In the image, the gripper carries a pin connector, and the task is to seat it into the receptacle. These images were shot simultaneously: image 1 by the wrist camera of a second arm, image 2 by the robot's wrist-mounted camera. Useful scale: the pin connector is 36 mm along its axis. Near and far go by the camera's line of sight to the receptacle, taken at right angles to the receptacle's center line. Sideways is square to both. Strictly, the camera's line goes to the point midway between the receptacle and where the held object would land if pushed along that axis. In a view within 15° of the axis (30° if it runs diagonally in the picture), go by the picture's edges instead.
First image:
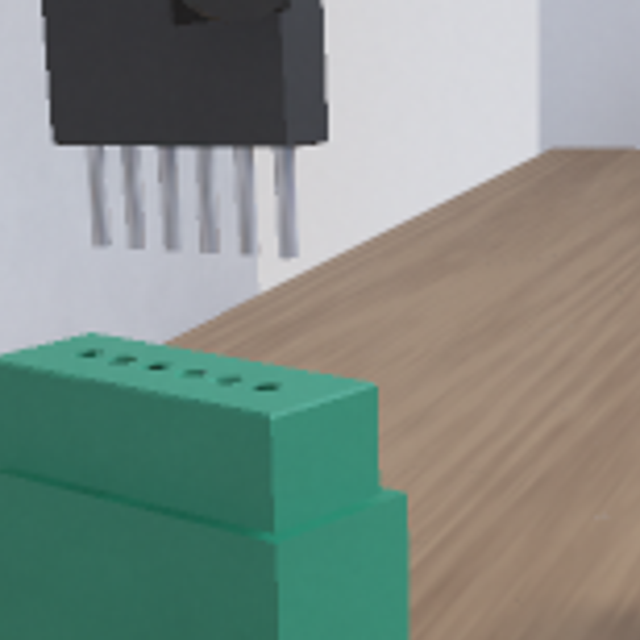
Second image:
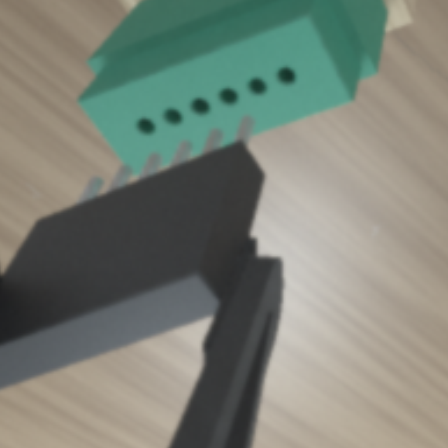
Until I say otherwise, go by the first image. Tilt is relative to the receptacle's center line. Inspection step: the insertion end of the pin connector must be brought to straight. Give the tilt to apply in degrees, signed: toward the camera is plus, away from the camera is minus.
-3°

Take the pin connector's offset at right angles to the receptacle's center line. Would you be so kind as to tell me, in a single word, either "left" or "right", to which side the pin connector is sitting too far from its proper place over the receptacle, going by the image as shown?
right

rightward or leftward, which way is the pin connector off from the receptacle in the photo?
rightward

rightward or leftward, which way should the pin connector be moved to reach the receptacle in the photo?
leftward

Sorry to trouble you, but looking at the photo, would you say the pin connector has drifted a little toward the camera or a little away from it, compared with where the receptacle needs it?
toward

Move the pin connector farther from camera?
Yes
